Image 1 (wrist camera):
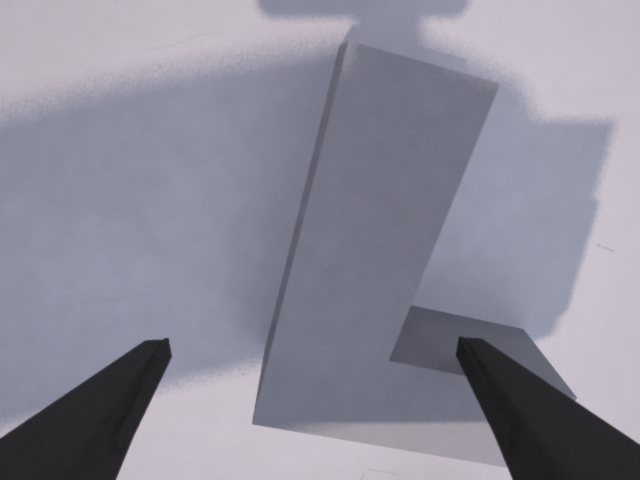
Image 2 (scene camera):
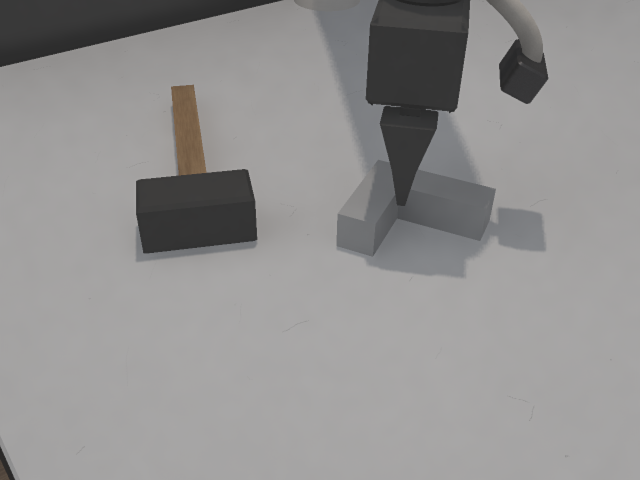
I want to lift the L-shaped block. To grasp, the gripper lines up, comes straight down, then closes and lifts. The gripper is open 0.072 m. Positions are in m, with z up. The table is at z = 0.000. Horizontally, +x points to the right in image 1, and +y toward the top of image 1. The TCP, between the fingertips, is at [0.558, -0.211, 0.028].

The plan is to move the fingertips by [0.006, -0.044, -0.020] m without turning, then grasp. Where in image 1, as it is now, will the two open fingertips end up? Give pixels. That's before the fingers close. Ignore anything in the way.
[227, 413] and [438, 412]

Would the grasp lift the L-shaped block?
No.
